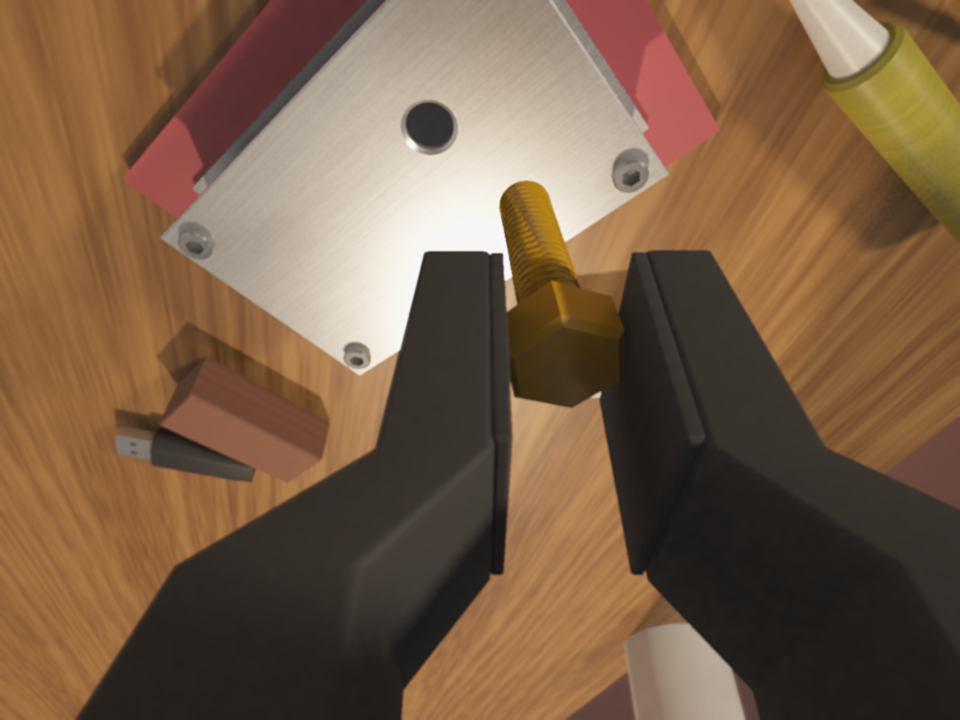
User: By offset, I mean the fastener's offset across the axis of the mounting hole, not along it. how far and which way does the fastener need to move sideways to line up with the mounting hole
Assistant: 16 mm left

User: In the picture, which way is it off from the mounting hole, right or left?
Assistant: right

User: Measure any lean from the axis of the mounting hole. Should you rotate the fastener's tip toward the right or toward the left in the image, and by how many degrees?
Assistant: Toward the right, 5°

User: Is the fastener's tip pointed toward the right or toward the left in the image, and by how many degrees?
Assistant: Toward the left, 5°

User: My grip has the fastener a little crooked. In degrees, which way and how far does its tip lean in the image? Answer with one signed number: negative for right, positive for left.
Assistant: 5°

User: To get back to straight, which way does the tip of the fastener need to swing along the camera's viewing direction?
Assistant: Toward the camera

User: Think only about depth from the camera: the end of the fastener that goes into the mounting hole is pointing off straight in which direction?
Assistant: Away from the camera
